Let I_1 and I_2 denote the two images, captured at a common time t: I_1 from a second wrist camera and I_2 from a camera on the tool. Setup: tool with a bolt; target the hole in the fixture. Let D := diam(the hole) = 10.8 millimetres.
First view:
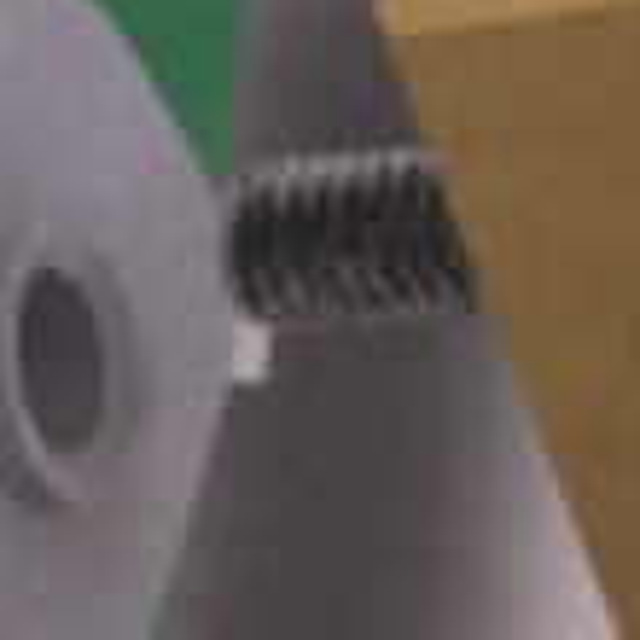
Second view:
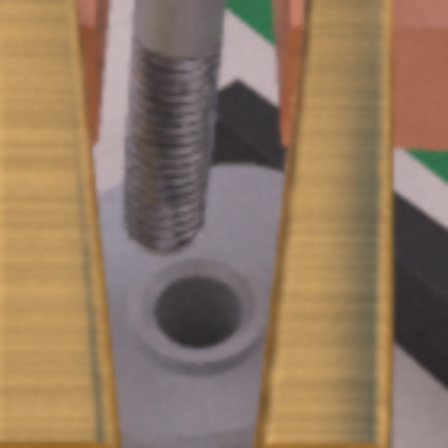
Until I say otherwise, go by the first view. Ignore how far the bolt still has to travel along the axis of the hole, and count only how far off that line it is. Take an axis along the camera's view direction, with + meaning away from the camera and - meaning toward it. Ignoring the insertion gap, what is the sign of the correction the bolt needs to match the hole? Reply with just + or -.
+
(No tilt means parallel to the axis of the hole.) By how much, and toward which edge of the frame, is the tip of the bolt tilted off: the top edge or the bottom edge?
3° toward the top edge
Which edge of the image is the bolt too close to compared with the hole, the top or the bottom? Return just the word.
top
